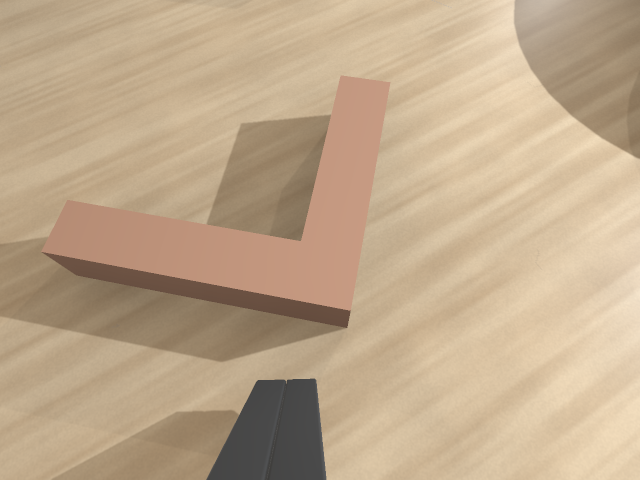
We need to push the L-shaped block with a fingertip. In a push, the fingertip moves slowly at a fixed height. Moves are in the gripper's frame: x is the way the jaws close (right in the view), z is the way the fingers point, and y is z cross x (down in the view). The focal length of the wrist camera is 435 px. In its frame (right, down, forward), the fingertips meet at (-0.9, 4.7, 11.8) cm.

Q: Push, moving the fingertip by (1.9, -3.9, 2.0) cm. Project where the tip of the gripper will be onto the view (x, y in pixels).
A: (348, 261)

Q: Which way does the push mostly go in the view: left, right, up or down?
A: up

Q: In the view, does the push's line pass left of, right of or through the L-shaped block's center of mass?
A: Right of it

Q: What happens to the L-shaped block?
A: It slides, and turns counterclockwise by about 25° (seen from above).

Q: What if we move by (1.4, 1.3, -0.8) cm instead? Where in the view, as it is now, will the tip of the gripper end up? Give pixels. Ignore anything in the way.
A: (343, 476)
